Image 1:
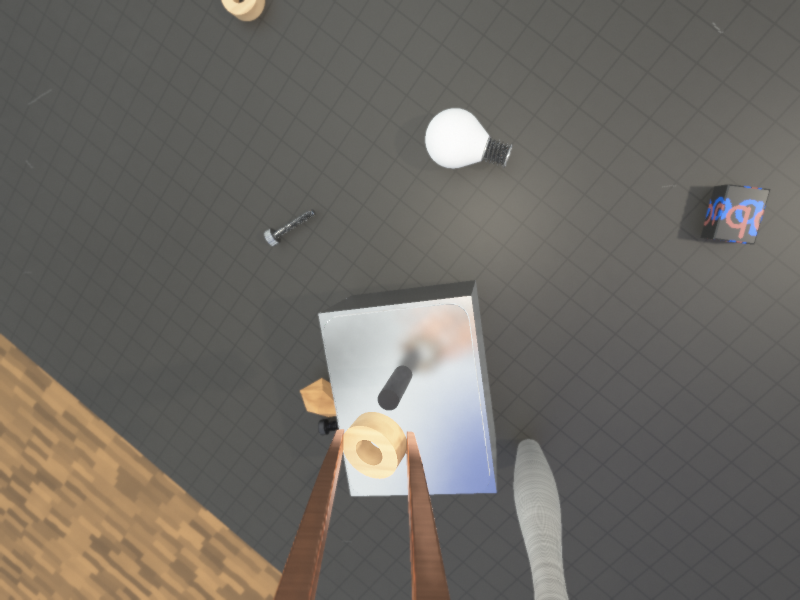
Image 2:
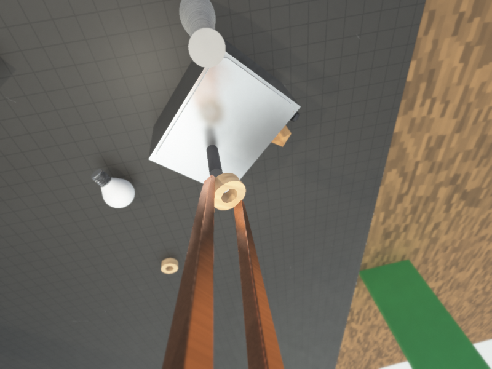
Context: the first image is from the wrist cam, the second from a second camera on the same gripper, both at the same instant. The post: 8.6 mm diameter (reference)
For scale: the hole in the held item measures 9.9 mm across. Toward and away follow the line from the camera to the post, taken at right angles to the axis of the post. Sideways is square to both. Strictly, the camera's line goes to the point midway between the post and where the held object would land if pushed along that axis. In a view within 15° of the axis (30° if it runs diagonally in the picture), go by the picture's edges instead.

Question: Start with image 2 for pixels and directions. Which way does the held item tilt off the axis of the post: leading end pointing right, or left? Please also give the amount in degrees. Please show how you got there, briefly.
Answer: Leading end at [223, 187]
10 mm back along its center line: [230, 197]
If it were straight, that would be at [225, 198]
The difference has a component of 5.1 px right
At about 1.79 px/mm, that's 5.1 / 1.79 = 2.8 mm
Its tail end leans asin(2.8 / 10) = 16° that way, so its leading end points left
Answer: 16 deg left

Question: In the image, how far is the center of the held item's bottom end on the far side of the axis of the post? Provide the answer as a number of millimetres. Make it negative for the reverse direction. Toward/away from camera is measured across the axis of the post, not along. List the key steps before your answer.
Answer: Image 2: leading end at [223, 187], post at [216, 174]
Image 1: leading end at [380, 437], post at [388, 400]
Let g be the gap along the axis, d the offset away from image 2's camera, and s the offset to the right in image 2
s ≈ 2.9 mm
In image 2 it looks 8.2 mm out along the axis: 0.6 g + 0.8 d - 0.01 s = 8.2
In image 1 it looks 4.0 mm across the axis (right is positive): -0.98 d - 0.2 s = 4.0
Solving: g = 19.9 mm, d = -4.7 mm
Answer: -4.7
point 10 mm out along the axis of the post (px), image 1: [382, 410]
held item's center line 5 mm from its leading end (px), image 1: [373, 446]
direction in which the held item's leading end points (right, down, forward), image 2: [-0.46, -0.58, 0.68]
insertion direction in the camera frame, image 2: [-0.18, -0.62, 0.76]
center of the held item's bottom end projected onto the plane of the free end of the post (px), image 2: [219, 167]
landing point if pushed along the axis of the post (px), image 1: [392, 413]
